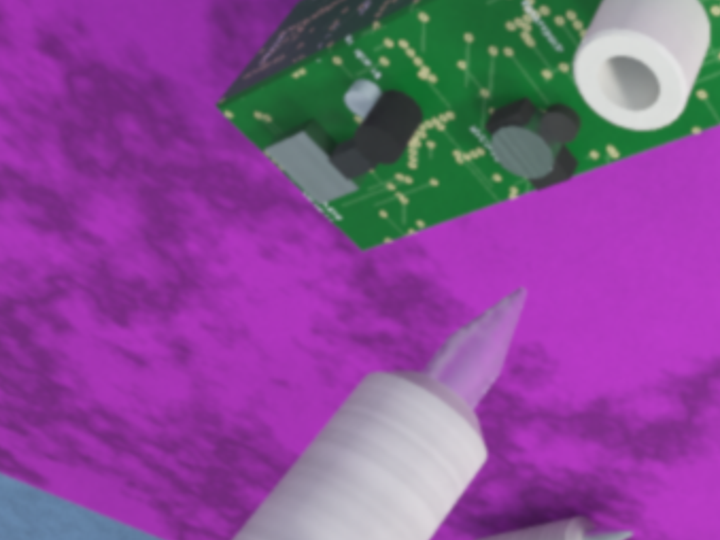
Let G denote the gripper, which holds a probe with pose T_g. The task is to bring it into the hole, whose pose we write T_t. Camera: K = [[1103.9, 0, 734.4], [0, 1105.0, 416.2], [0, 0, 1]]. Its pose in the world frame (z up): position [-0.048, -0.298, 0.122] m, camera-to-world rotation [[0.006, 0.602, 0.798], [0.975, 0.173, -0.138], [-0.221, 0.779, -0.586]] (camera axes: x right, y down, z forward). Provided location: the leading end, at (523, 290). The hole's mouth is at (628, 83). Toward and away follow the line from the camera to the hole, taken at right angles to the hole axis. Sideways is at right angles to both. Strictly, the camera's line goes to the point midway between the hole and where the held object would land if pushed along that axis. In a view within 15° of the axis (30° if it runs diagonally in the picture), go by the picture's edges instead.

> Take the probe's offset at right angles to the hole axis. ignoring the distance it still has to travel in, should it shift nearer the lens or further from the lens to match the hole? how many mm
nearer the lens, 4.2 mm
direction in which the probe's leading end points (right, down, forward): [0.44, -0.76, 0.48]
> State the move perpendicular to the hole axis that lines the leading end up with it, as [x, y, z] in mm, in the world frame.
[-3.5, 2.5, 0.0]
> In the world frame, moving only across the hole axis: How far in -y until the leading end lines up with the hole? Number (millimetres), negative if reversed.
-2.5
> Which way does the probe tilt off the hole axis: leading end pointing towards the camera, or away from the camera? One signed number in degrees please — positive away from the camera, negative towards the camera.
-10
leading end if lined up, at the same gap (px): (544, 266)
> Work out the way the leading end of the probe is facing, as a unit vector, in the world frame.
[-0.08, 0.24, -0.97]
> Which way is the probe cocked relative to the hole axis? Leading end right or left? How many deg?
11 degrees right
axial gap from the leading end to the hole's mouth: 25.7 mm
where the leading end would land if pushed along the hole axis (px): (607, 109)
